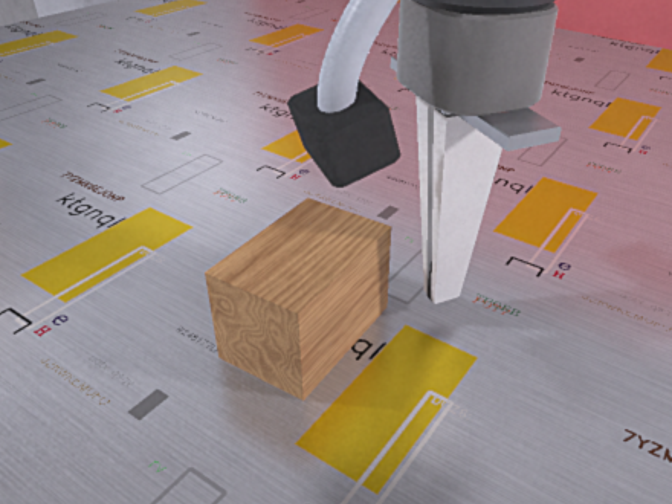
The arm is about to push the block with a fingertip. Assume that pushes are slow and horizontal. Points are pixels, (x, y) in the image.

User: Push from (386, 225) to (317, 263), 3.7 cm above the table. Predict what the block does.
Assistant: It slides along with almost no turn.

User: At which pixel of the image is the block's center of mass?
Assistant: (305, 291)

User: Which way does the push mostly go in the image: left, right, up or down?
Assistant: left
